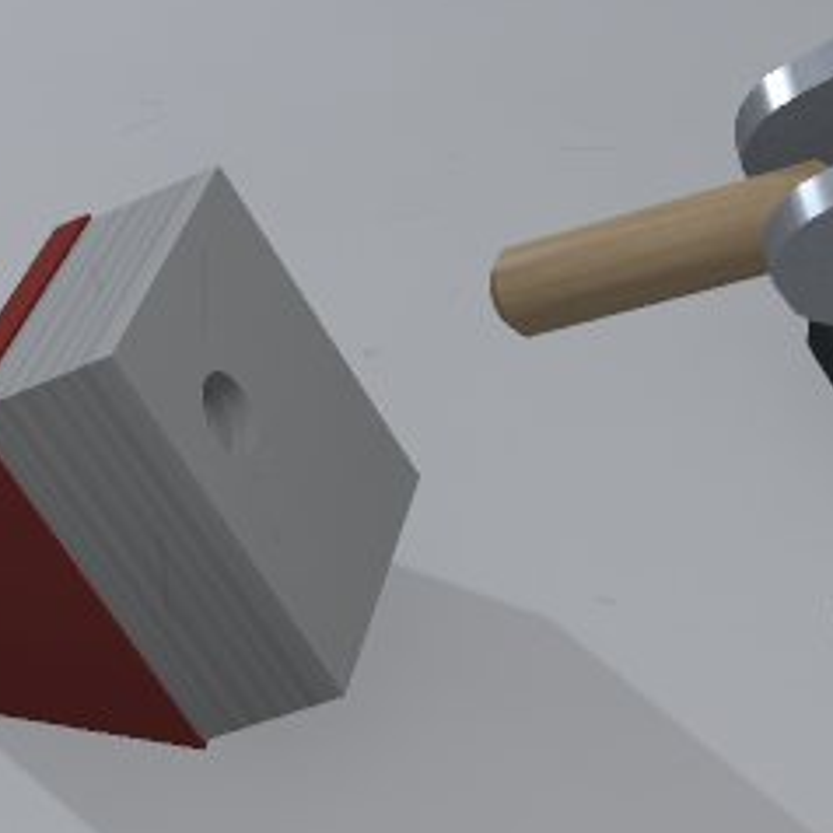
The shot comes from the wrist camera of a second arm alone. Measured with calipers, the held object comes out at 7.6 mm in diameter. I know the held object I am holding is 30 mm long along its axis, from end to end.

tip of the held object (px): (505, 295)
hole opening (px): (229, 414)
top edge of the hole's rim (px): (213, 371)
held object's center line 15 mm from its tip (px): (667, 251)
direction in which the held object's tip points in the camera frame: [-0.84, 0.26, 0.48]
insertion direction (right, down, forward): [-0.84, 0.35, 0.41]
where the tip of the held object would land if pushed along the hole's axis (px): (218, 406)
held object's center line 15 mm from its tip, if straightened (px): (667, 233)
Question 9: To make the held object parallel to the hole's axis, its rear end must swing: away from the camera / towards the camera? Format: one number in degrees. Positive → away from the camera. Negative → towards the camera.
+5
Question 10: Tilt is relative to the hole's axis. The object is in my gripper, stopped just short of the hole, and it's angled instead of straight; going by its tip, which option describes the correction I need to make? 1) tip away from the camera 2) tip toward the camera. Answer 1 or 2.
2
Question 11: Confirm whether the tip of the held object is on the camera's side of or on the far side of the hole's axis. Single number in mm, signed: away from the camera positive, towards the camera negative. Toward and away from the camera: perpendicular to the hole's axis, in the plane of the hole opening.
-1.3
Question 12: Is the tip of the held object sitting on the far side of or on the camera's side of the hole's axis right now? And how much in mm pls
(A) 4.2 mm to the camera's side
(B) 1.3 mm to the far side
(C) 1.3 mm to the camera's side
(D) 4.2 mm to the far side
C
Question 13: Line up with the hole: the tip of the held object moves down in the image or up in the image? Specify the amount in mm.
1.0 mm down
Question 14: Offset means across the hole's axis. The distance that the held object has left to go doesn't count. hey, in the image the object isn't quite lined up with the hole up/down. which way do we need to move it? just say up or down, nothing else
down
